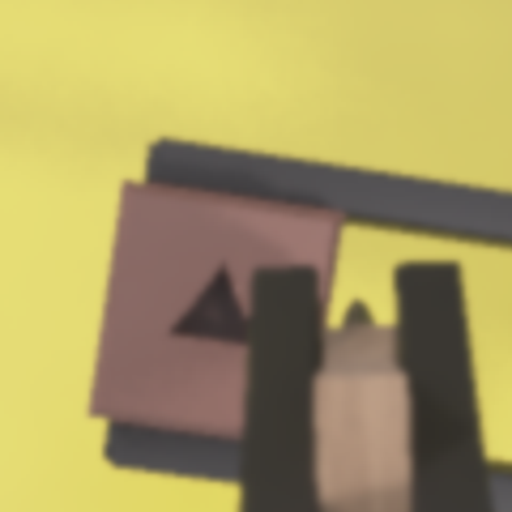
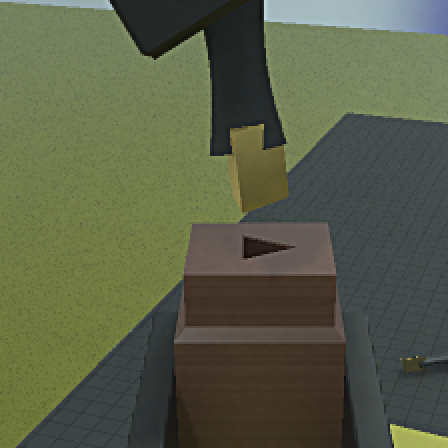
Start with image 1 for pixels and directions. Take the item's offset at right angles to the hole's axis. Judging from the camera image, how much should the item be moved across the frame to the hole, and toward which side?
12.2 mm toward the left
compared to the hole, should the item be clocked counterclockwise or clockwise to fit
clockwise
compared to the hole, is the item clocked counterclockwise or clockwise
counterclockwise
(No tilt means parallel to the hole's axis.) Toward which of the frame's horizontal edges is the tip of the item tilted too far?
Toward the top edge
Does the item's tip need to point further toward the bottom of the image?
Yes
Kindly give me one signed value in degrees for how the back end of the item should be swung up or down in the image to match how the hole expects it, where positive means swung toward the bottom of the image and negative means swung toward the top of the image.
-6°
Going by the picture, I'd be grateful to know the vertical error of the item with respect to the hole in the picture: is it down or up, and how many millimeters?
Down, 2.4 mm
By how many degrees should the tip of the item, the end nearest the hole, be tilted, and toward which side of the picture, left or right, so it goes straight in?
4° to the left
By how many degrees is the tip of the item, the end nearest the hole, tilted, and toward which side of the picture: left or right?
4° to the right
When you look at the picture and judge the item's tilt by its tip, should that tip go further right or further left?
The tip should go further left.
